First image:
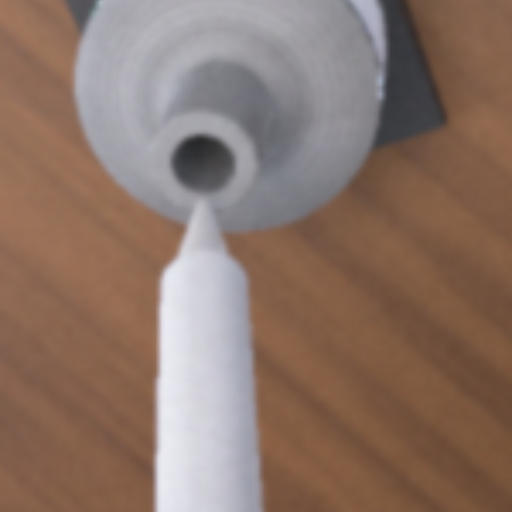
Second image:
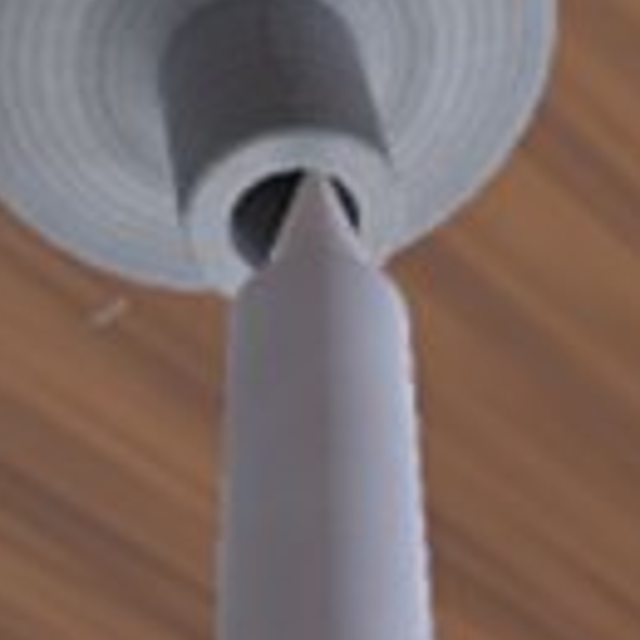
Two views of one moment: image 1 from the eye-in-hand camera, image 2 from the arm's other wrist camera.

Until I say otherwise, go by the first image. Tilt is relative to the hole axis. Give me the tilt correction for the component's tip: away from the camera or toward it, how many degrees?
Away from the camera, 2°
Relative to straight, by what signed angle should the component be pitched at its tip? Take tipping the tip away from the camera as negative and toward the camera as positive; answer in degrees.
-2°
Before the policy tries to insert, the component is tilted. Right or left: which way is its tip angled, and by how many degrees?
Left, 10 degrees
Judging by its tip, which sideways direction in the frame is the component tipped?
Left
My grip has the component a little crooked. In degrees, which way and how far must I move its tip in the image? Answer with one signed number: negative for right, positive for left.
-10°
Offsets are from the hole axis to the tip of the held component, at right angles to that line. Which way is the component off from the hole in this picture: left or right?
right
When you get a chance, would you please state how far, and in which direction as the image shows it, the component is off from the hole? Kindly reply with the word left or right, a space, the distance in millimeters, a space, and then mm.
right 1.5 mm
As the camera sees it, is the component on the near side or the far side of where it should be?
the far side
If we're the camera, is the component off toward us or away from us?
away from us
